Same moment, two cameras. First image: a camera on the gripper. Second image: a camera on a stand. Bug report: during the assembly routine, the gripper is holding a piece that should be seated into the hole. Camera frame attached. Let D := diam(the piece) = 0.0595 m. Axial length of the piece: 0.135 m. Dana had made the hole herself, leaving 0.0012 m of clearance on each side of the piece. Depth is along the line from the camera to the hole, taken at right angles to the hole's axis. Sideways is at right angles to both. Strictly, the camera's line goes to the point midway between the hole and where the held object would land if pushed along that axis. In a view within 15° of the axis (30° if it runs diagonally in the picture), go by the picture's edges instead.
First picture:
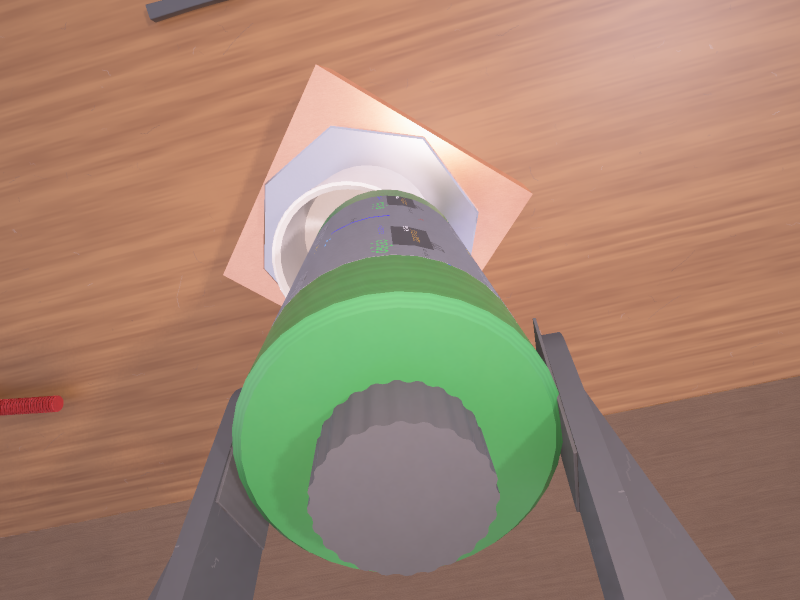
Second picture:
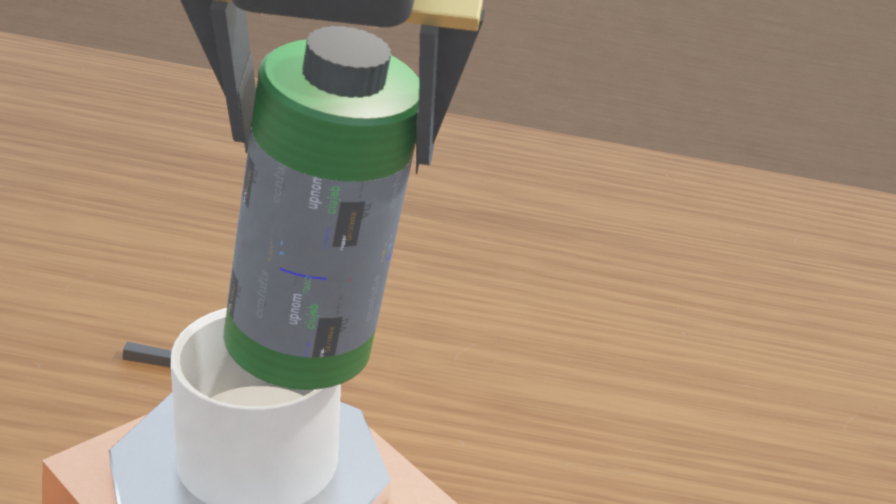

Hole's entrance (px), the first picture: (350, 263)
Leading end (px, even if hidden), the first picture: (386, 262)
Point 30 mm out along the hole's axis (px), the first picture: (336, 287)
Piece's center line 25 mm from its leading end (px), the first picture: (388, 282)
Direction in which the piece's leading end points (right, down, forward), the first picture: [-0.04, -0.34, 0.94]
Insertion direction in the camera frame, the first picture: [0.08, -0.36, 0.93]
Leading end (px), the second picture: (297, 343)
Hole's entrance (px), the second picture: (256, 353)
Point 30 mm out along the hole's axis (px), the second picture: (256, 293)
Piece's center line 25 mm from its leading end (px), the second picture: (305, 294)
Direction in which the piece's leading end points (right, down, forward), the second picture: [-0.20, 0.80, 0.56]
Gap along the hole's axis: 8.3 mm
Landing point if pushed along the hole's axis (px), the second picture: (296, 360)
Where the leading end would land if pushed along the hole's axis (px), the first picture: (388, 257)
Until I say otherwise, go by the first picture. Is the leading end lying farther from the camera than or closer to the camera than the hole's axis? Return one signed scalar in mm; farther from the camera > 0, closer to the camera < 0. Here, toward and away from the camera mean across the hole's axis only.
-9.8
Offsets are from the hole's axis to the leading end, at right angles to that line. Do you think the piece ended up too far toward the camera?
Yes
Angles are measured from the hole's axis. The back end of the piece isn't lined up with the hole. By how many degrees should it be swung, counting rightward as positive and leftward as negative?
-6°
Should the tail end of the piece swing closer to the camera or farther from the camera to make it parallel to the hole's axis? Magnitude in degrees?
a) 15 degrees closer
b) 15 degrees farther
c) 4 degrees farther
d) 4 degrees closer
c
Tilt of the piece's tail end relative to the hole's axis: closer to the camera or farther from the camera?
Closer
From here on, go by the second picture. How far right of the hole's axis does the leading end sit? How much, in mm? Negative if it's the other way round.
16.1
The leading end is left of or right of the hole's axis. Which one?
Right
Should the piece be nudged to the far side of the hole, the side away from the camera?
Yes
